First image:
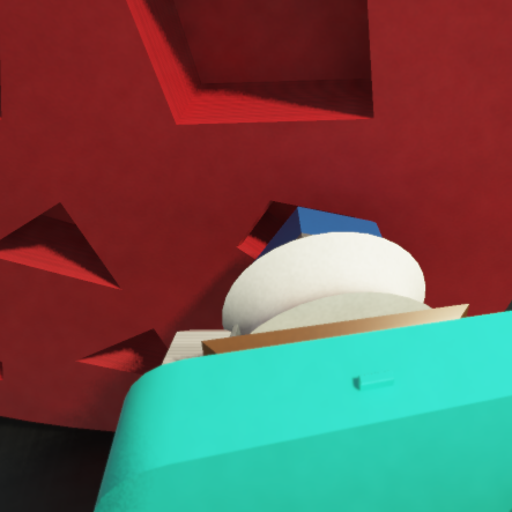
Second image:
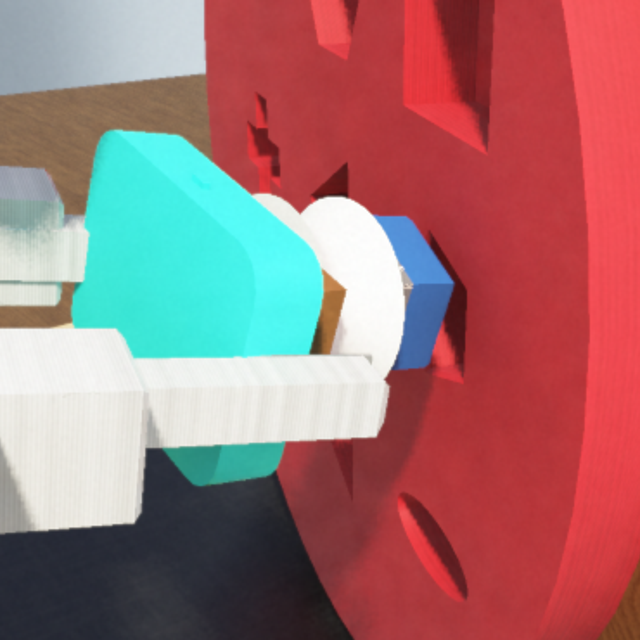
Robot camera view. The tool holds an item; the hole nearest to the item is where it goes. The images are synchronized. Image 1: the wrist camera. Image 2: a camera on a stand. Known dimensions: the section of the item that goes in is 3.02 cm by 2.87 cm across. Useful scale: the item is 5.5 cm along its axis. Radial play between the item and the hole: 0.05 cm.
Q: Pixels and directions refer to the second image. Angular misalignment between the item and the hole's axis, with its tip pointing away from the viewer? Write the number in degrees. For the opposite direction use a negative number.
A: 18
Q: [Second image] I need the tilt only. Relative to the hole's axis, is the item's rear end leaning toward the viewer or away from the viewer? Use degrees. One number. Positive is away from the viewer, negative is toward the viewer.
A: -18
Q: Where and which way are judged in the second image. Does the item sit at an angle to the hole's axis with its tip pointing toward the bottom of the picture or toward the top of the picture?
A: down
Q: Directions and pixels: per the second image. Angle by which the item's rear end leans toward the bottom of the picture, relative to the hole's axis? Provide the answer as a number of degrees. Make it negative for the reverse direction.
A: -4
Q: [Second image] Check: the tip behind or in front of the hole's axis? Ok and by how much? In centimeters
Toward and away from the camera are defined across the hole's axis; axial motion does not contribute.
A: in front, 0.87 cm
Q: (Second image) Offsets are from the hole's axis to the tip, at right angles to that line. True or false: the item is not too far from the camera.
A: True
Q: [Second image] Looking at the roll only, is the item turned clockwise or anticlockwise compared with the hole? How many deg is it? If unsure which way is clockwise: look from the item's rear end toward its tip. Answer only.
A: clockwise, 8°
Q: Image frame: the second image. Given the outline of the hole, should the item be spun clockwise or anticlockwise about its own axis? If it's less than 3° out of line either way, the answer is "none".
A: anticlockwise
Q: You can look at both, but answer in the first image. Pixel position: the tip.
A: (318, 256)
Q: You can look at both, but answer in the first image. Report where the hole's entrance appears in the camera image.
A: (303, 245)
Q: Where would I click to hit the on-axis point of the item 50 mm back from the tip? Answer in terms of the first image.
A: (364, 483)
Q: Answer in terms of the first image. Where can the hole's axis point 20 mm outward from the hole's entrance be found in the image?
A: (291, 313)
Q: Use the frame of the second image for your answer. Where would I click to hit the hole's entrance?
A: (437, 312)
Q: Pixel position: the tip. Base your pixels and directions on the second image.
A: (406, 295)
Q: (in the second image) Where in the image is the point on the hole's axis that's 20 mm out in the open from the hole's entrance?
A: (348, 324)
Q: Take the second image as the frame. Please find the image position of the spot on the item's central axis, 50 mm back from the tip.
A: (180, 302)
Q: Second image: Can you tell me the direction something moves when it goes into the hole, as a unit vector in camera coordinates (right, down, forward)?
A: [0.89, -0.17, 0.42]
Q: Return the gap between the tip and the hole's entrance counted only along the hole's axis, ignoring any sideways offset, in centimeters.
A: 0.98 cm
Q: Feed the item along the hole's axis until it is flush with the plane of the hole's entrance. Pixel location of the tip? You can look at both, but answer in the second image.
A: (450, 289)
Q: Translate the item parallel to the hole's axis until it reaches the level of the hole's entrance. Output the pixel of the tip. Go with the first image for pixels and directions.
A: (323, 225)
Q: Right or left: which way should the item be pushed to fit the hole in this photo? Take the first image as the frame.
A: It should be pushed to the left.
